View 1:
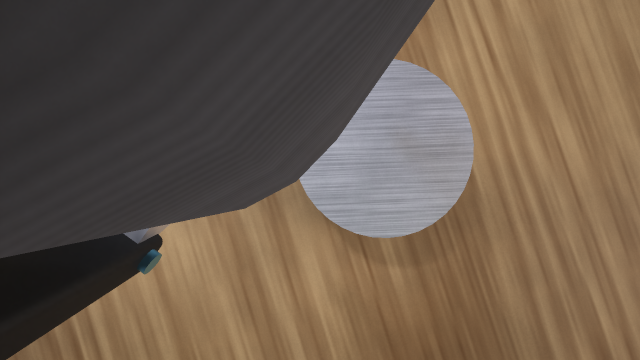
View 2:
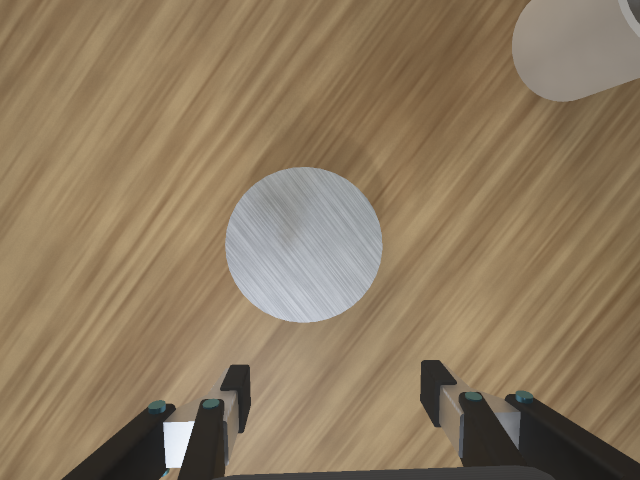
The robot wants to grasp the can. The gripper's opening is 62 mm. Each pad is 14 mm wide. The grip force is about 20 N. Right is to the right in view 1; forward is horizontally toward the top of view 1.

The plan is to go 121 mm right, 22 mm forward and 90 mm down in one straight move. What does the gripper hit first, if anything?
The can
